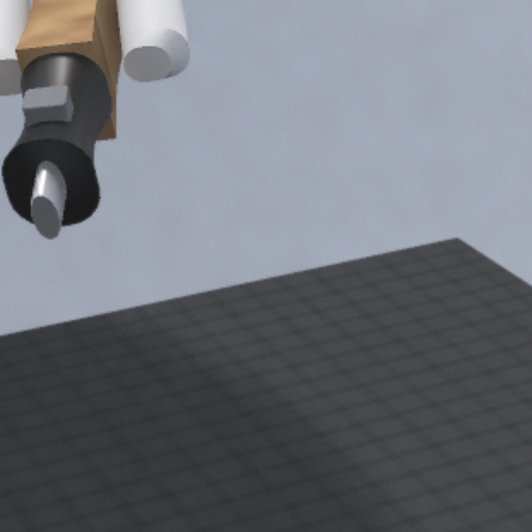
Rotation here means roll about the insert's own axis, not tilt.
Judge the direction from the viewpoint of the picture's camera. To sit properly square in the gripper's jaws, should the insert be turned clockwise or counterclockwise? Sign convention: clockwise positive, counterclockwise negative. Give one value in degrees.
4
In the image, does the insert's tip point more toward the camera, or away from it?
Toward
